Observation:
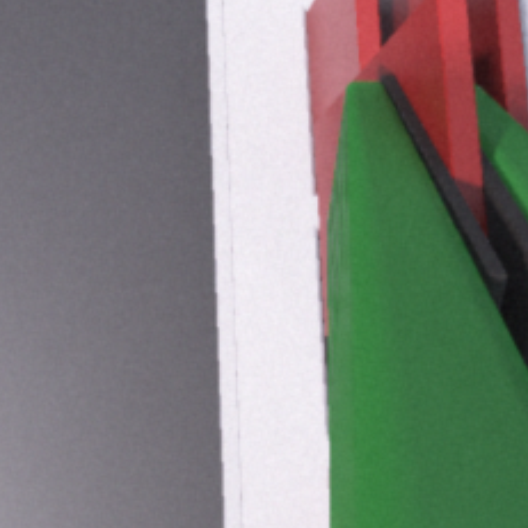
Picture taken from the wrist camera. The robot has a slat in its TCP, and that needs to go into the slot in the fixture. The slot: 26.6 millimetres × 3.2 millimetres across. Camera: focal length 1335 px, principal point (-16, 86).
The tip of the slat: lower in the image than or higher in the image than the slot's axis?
Higher
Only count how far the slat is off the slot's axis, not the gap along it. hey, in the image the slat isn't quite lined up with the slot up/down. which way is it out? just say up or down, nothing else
up
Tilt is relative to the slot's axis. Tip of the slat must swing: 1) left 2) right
2
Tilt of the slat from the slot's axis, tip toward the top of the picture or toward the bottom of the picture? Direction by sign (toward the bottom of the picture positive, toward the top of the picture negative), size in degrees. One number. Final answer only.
0
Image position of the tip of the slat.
(329, 228)
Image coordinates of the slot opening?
(335, 328)
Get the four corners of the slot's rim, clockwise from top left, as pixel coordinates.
(318, 228), (342, 228), (354, 431), (329, 431)
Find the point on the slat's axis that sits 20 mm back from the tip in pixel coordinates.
(372, 196)
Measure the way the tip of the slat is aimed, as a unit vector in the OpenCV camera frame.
[0.01, 0.28, 0.96]
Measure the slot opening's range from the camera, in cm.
18.6 cm
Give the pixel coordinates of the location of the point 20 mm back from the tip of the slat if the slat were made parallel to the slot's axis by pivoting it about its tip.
(364, 196)
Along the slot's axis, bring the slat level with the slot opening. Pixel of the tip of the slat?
(304, 251)
